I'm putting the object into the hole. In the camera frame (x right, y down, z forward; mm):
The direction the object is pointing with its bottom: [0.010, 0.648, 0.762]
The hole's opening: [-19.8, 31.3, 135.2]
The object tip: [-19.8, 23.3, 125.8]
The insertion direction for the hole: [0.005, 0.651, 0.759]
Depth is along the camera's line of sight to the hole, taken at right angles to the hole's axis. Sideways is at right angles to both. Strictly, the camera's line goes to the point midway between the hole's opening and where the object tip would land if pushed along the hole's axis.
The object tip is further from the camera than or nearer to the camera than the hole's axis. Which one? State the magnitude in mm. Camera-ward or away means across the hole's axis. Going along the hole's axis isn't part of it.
0.0 mm
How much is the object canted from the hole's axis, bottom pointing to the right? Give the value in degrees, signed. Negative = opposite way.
0.3
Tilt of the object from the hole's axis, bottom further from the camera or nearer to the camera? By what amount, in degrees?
0.1° further
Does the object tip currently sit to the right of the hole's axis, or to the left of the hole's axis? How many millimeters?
0.0 mm
